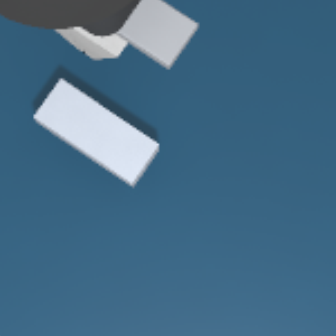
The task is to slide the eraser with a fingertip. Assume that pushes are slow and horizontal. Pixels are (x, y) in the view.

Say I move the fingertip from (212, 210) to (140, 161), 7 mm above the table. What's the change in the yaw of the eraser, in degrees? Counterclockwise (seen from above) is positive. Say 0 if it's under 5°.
0
